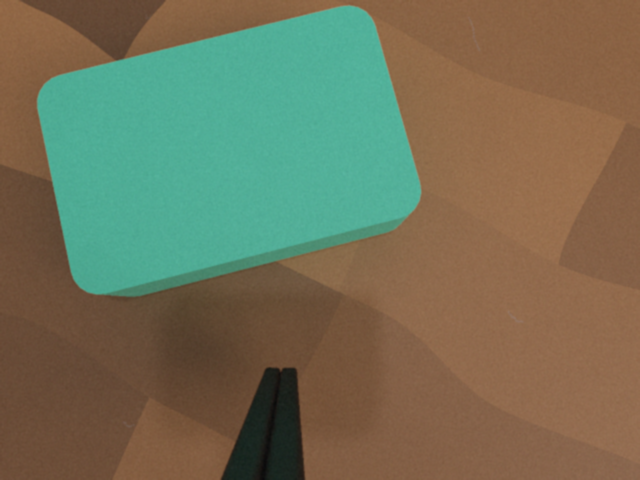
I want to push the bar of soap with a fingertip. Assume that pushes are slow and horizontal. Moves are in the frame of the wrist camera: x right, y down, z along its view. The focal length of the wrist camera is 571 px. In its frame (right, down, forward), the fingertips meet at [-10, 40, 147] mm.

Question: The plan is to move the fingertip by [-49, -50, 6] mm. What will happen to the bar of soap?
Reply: It slides, and turns clockwise by about 30° (seen from above).
